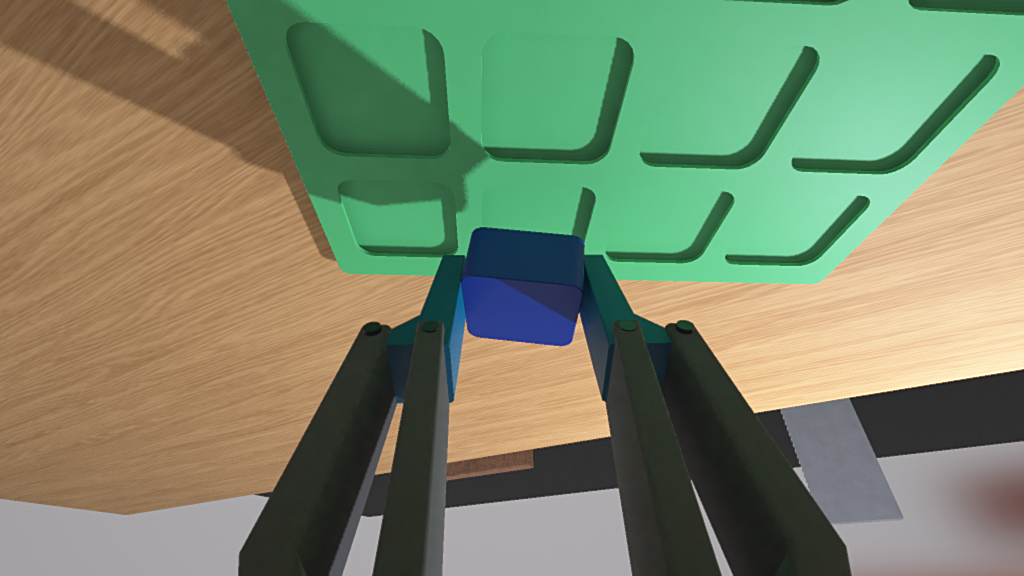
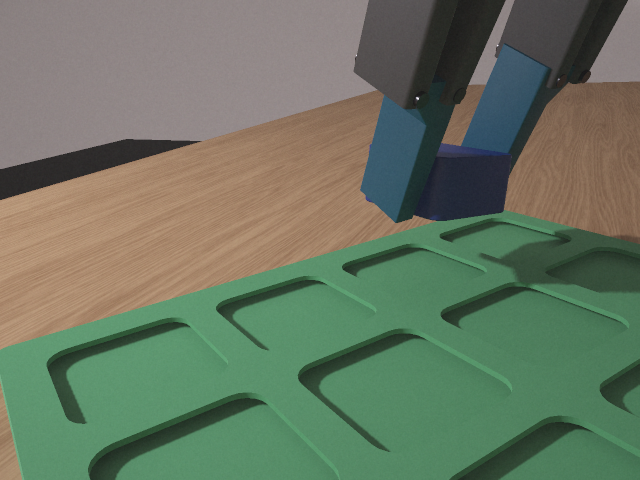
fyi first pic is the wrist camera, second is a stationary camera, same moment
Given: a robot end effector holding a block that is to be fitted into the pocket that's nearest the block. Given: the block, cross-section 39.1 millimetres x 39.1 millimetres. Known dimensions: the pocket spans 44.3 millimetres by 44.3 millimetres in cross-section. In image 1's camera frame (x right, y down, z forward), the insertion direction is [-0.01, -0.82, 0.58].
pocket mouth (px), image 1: (535, 226)
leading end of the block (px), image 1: (526, 266)
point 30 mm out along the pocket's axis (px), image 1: (538, 285)
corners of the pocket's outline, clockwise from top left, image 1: (481, 183), (599, 187), (579, 260), (482, 258)
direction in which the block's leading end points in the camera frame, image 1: [0.12, -0.80, 0.58]
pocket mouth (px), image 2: (412, 268)
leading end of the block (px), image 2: (433, 205)
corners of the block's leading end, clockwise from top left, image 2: (359, 199), (430, 192), (509, 212), (437, 222)
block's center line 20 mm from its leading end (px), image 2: (439, 152)
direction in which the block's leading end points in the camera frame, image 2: [-0.06, 0.96, 0.27]
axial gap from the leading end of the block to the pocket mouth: 25.8 mm
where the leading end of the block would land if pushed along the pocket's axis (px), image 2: (432, 269)
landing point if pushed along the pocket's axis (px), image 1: (524, 216)
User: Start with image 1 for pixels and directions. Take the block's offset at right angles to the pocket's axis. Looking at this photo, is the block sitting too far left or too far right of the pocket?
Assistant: It's sitting too far left.
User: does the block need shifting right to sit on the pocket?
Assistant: yes
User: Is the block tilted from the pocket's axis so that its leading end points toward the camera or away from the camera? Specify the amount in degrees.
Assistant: away, 1.2 degrees
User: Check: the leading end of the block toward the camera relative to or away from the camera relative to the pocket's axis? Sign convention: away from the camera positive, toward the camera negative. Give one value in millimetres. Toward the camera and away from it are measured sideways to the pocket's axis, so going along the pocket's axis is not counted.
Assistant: -6.3
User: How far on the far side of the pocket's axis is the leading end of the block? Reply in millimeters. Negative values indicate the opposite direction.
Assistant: -6.3
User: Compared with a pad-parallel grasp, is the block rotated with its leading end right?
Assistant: yes
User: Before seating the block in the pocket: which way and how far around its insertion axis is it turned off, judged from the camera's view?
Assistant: counterclockwise 2.6°
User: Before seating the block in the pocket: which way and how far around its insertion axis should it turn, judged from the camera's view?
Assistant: clockwise 2.6°
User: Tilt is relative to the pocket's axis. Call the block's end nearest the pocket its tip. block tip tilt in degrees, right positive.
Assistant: 7.3
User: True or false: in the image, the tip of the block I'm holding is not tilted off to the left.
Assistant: True
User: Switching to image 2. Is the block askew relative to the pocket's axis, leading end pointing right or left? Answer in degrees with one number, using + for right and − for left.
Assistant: -5.5
